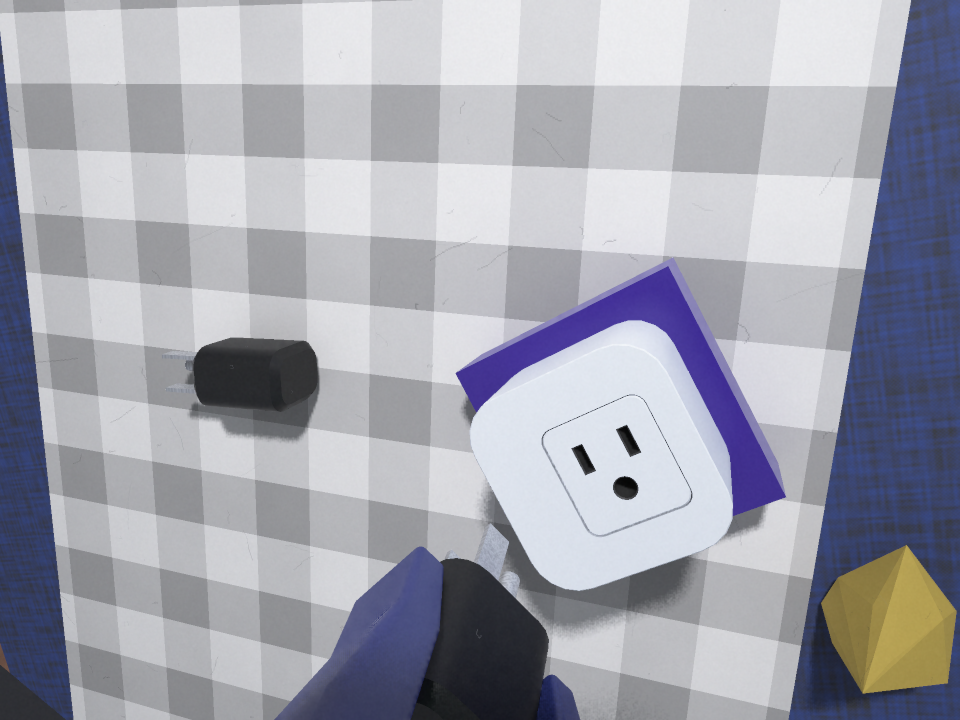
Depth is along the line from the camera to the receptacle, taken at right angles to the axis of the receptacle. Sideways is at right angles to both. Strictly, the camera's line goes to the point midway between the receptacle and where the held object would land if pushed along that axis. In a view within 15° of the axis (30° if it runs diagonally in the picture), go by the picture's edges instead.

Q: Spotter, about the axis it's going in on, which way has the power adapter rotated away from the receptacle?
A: Counterclockwise
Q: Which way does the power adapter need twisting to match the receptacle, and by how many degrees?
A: Clockwise, 12°
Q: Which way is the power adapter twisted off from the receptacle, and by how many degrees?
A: Counterclockwise, 12°
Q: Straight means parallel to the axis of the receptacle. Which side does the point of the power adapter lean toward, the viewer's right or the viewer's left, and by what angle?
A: The viewer's left, 8°
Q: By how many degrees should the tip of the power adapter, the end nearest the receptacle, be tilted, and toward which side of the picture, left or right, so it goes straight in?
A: 8° to the right
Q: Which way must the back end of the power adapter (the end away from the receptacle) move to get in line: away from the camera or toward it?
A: Toward it
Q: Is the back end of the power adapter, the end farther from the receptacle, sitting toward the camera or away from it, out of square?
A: Away from it
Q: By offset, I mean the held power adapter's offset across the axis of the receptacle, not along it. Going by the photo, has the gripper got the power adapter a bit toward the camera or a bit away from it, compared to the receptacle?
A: A bit away from the camera, 22.5 mm.
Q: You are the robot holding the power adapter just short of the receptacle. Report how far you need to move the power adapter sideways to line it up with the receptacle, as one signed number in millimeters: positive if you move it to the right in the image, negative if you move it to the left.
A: +16.5 mm
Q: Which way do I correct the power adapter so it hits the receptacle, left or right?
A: right
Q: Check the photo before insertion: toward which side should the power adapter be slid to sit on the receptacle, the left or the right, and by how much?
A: The right, 16.5 mm
